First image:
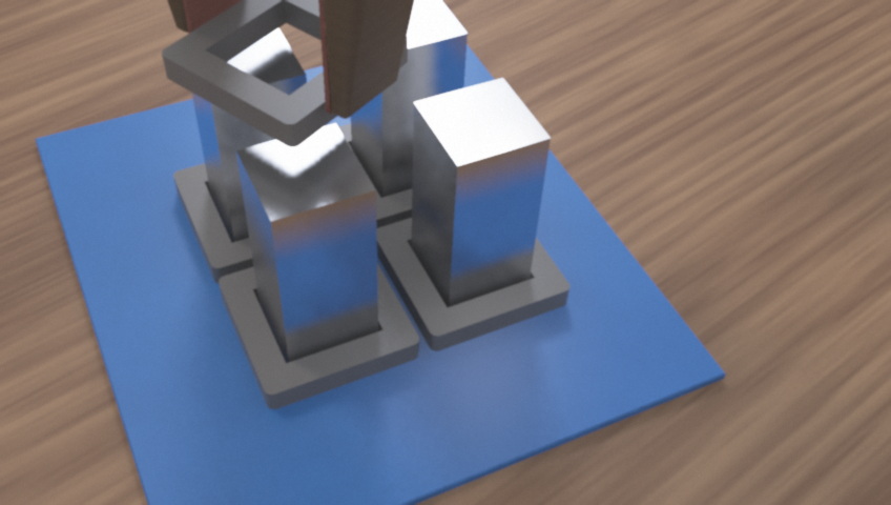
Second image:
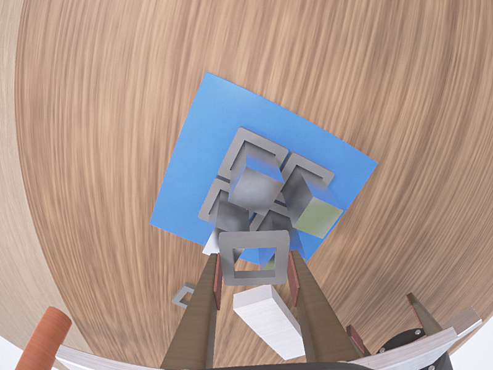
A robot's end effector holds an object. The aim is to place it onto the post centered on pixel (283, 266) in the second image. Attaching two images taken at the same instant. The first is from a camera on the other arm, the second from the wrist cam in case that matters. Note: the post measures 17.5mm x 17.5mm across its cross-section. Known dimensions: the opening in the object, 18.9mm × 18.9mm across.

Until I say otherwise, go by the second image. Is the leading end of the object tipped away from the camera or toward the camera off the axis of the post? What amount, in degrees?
0°
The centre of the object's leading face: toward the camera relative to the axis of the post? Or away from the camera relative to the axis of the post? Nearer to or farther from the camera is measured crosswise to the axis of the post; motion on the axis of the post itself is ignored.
toward
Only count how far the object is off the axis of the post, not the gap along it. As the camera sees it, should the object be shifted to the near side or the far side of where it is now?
the far side
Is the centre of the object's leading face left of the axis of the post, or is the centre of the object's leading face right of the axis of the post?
left
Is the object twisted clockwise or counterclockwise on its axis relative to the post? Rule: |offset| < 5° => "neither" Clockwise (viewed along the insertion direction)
counterclockwise
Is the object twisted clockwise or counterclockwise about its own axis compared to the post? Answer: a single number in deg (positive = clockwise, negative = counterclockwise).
-28
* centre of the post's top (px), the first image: (304, 170)
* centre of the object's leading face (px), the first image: (288, 69)
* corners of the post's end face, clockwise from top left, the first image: (236, 150), (335, 123), (375, 190), (270, 221)
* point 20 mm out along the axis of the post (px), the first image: (296, 70)
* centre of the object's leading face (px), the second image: (254, 256)
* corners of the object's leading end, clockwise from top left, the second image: (219, 231), (288, 229), (284, 276), (224, 278)
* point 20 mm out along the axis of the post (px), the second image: (288, 296)
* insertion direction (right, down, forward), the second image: [-0.02, -0.44, 0.90]
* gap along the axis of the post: 5.3 mm
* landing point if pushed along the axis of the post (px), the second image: (253, 248)
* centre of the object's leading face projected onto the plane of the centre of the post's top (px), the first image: (291, 93)
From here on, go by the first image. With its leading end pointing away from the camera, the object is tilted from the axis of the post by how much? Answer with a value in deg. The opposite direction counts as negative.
0
